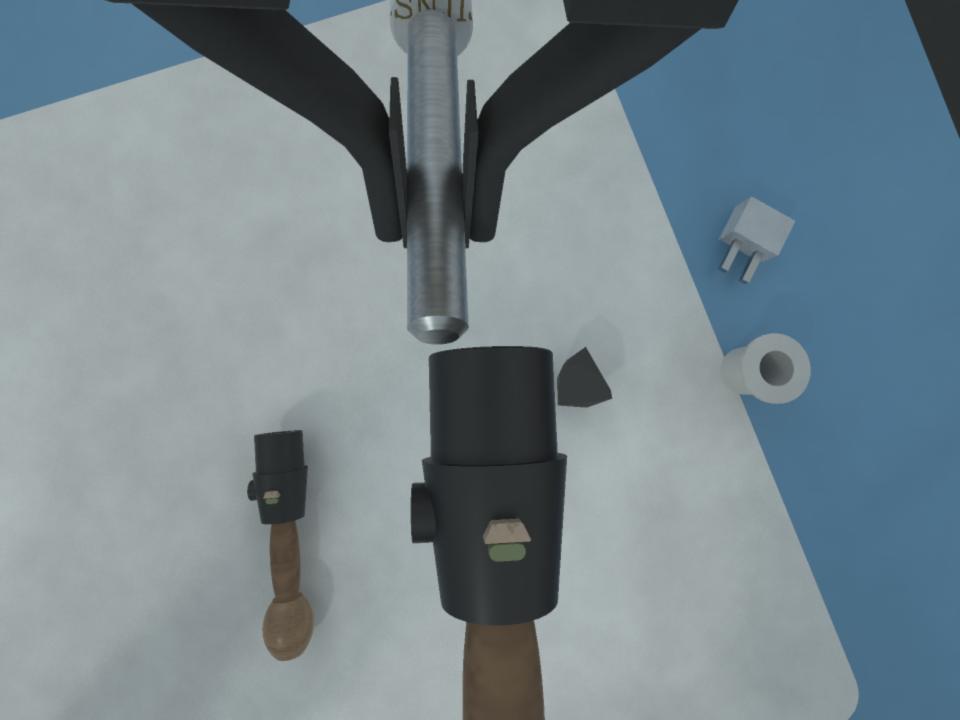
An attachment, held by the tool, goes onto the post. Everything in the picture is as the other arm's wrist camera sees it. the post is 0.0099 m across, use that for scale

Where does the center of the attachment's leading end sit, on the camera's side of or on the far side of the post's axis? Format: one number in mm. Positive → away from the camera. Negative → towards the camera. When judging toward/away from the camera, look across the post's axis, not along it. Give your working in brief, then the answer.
Leading end at [490, 354], post at [438, 337]
Gap along the axis ≈ 2.2 mm
Pushed straight on, it lands at [489, 341]
Its miss has a component of 6.1 px away from the camera
Scale that way ≈ 2.18 px/mm
Offset = 6.1 / 2.18 = 2.8 mm
Answer: 2.8
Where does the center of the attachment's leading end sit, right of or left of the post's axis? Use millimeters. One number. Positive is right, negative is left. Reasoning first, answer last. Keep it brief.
Leading end at [490, 354], post at [438, 337]
Gap along the axis ≈ 2.2 mm
Pushed straight on, it lands at [489, 341]
Its miss has a component of 51.4 px right
Scale that way ≈ 6.16 px/mm
Offset = 51.4 / 6.16 = 8.3 mm
Answer: 8.3
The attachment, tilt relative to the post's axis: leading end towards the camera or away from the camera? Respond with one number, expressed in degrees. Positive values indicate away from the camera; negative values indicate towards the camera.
-12
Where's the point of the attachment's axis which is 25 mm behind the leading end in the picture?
[496, 510]
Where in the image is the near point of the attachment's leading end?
[493, 345]
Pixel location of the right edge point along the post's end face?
[459, 336]
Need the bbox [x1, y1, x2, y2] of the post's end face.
[417, 329, 459, 344]
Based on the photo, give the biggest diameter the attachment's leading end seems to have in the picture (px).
123
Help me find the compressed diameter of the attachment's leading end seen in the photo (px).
14
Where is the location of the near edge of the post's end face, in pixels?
[436, 329]
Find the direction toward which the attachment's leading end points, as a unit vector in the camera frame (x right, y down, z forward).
[-0.03, -0.99, 0.10]
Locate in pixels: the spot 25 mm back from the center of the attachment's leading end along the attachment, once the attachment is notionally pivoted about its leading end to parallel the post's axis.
[499, 514]
